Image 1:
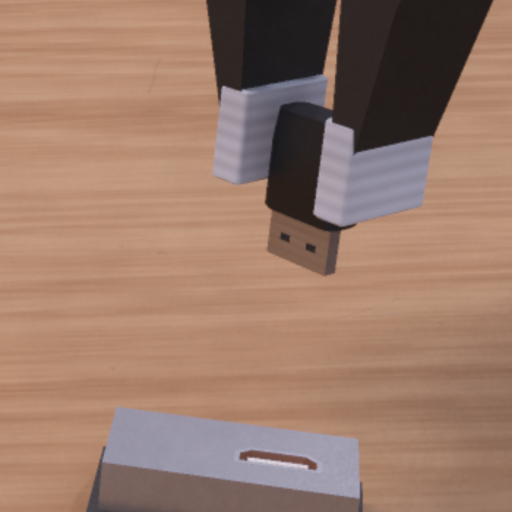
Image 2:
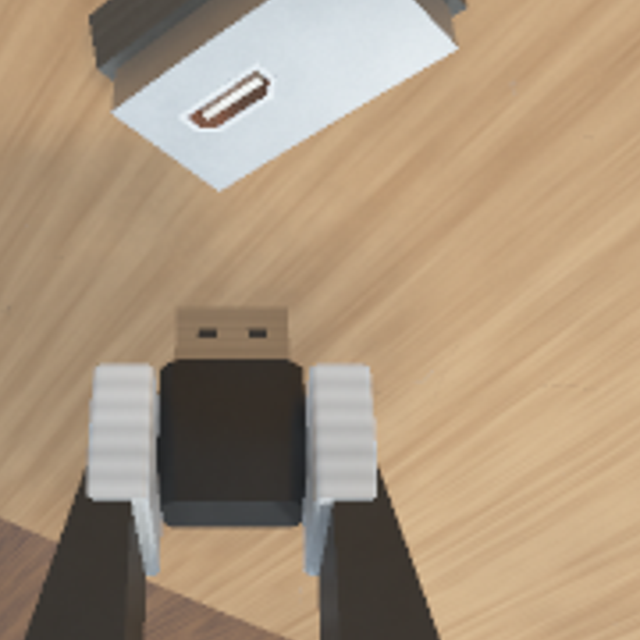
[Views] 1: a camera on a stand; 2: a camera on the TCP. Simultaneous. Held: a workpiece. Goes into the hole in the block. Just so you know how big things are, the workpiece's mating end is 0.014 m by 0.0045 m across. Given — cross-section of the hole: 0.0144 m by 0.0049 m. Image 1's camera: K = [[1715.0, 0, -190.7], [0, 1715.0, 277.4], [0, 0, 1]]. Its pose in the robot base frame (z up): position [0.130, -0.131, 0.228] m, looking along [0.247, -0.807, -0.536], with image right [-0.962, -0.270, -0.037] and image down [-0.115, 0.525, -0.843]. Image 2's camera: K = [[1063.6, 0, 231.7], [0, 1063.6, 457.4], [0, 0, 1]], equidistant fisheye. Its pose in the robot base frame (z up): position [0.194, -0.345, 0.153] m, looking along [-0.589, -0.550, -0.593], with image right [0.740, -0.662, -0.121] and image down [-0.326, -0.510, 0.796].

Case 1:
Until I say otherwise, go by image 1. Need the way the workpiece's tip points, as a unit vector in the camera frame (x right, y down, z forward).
[-0.01, 0.92, 0.38]
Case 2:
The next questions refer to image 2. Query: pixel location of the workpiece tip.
(232, 316)
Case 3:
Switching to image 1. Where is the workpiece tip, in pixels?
(303, 262)
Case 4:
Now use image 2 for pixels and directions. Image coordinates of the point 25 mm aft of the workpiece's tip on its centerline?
(232, 491)
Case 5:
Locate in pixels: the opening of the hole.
(231, 102)
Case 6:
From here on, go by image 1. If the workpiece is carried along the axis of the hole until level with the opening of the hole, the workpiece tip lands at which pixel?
(277, 459)
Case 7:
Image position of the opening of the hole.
(278, 459)
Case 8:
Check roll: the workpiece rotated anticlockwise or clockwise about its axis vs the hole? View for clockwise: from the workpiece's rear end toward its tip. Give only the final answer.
Clockwise
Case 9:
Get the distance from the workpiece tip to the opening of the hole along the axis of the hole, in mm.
40.8 mm
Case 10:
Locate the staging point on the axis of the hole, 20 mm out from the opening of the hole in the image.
(290, 365)
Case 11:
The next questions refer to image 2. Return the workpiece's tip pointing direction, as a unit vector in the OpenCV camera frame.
[0.00, -0.88, 0.48]
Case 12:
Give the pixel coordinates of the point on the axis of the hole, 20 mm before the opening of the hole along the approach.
(231, 197)
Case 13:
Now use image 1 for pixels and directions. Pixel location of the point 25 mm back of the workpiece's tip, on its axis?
(320, 131)
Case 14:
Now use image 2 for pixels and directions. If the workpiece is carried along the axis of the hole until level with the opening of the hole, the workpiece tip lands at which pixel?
(232, 102)
